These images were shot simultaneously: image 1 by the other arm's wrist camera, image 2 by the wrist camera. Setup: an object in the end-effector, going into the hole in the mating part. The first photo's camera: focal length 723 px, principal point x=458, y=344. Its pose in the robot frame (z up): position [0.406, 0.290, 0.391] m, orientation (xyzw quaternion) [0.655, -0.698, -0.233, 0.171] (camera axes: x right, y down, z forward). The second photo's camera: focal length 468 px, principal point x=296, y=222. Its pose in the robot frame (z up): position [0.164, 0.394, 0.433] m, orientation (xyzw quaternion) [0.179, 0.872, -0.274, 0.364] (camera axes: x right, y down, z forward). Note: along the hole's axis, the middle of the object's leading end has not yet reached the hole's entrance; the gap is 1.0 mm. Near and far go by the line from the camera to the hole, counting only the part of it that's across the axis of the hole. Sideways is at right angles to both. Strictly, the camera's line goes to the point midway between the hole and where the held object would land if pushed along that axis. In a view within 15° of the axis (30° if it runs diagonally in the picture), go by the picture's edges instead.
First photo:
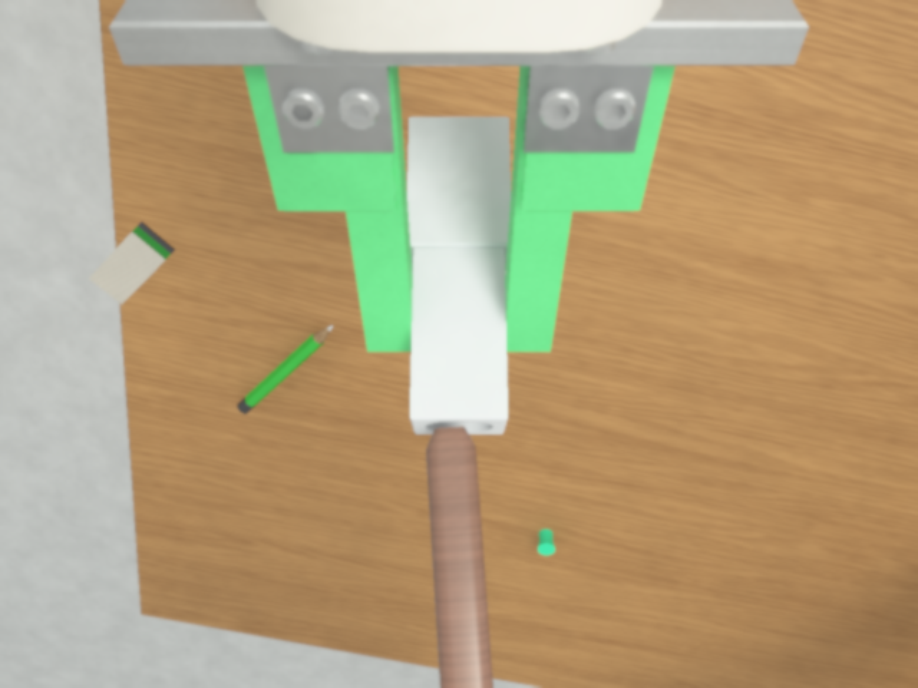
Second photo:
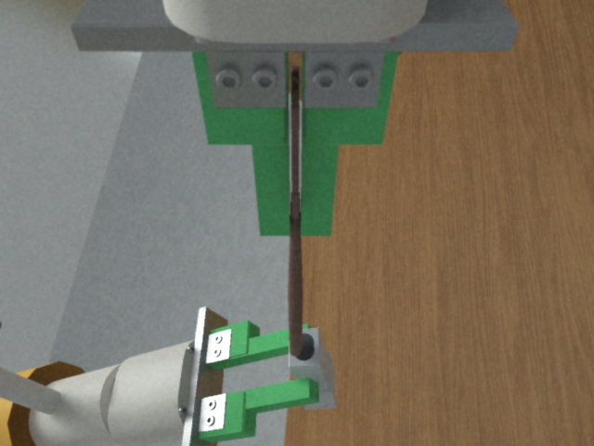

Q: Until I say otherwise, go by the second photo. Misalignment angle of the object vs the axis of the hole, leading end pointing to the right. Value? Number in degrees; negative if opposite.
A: -10.0
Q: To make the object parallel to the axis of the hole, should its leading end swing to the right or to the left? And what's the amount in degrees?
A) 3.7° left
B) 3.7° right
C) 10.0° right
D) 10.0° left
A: C
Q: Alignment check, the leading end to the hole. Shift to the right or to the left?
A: right
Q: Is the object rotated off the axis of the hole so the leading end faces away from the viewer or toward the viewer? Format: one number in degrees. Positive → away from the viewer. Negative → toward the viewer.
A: -0.5
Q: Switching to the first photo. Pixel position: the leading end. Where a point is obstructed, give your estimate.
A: x=449, y=427
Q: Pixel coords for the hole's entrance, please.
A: x=458, y=427
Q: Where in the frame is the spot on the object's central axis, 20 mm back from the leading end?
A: x=456, y=532
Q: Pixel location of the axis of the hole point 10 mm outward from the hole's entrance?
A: x=458, y=477
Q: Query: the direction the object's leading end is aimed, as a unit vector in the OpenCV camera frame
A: [-0.07, -0.99, 0.16]
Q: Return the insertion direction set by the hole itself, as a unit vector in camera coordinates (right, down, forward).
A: [0.00, -0.95, 0.31]
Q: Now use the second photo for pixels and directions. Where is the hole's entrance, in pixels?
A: x=304, y=346
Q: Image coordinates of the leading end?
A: x=295, y=350
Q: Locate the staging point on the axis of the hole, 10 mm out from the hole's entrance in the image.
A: x=300, y=338
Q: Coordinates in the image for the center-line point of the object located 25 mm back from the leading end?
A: x=295, y=324
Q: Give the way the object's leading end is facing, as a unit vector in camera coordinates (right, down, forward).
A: [0.00, 0.65, 0.76]
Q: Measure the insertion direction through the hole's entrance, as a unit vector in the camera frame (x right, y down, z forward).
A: [0.16, 0.59, 0.79]
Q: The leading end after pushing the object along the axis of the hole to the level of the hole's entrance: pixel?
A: x=295, y=351
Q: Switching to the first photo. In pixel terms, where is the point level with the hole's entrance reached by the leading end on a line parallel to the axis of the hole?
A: x=449, y=422
